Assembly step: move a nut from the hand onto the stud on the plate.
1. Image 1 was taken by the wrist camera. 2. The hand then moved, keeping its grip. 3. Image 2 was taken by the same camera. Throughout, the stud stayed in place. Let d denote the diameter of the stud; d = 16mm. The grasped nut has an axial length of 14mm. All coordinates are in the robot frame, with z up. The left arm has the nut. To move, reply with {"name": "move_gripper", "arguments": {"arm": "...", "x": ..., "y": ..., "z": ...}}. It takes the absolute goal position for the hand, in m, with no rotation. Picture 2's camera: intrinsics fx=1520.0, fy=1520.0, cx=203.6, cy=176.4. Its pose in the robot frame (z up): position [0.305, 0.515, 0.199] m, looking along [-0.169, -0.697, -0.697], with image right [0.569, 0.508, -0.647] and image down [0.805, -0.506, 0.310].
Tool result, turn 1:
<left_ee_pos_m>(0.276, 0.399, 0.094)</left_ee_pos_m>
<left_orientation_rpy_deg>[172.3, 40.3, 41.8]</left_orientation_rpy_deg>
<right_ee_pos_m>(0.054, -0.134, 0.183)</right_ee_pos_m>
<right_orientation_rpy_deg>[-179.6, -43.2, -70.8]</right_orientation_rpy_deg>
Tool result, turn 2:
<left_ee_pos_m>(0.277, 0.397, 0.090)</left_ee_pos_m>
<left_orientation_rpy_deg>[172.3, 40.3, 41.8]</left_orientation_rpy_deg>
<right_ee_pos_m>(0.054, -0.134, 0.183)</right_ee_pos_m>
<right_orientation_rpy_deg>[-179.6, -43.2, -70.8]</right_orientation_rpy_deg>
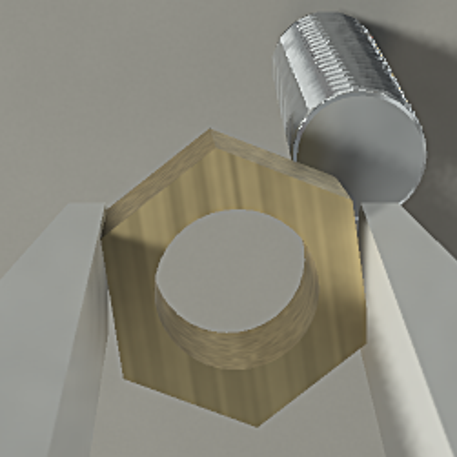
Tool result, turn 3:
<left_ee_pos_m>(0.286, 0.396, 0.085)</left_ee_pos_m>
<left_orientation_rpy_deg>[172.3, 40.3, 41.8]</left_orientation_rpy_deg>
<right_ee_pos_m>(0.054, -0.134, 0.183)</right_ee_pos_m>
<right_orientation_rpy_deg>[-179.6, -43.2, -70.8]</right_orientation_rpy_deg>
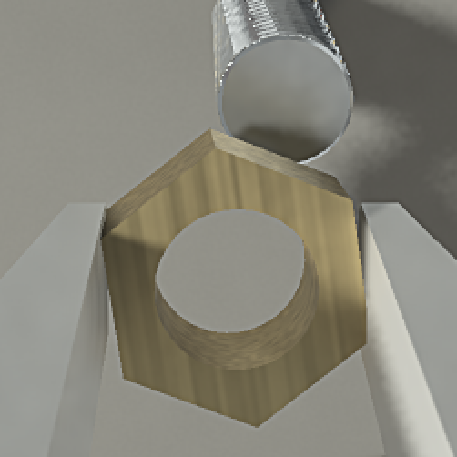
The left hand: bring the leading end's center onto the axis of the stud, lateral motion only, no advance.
{"name": "move_gripper", "arguments": {"arm": "left", "x": 0.279, "y": 0.410, "z": 0.079}}
